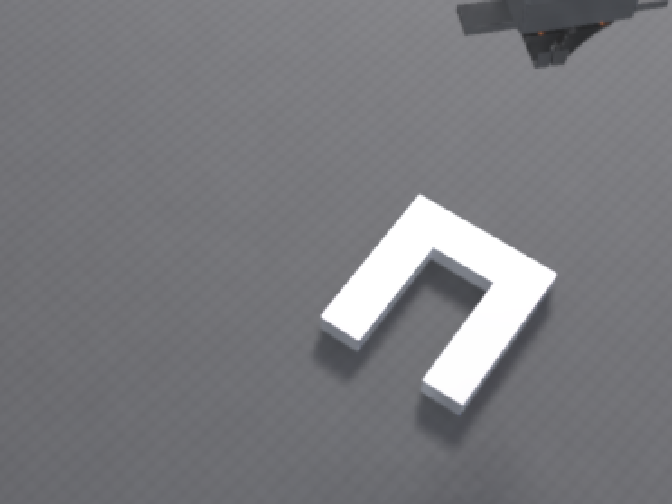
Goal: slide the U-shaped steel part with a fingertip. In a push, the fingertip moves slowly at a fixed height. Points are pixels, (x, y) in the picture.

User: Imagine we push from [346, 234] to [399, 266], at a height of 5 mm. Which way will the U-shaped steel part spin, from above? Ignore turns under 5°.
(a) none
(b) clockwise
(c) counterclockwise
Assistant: a
